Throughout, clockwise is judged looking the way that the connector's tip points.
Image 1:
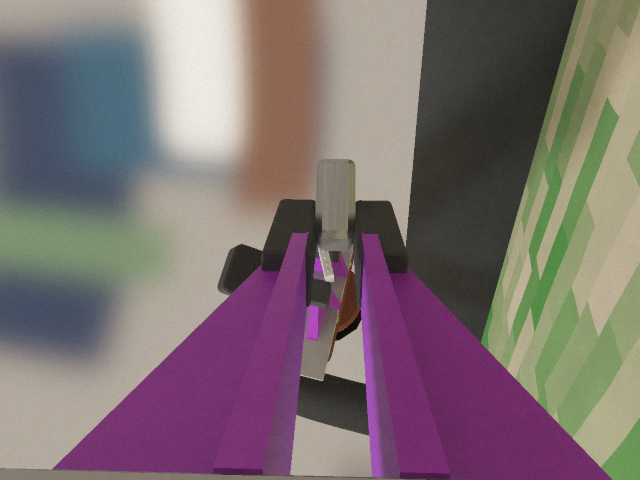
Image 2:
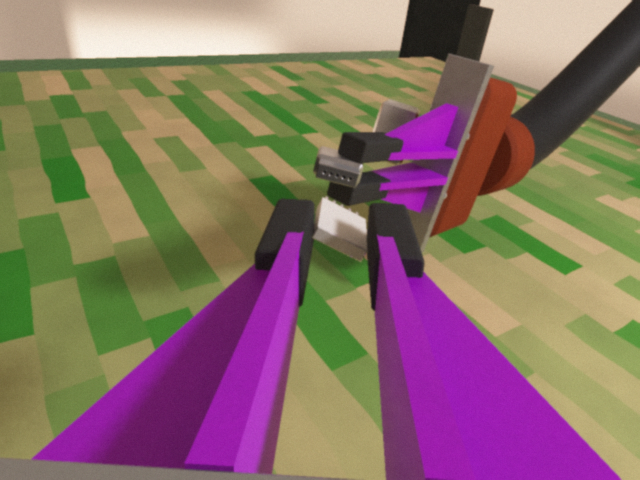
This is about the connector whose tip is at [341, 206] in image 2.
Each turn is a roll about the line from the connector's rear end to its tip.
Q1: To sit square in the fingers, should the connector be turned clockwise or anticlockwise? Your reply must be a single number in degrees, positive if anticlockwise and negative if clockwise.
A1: +26
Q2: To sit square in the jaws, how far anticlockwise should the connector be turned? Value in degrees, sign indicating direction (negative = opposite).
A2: +26
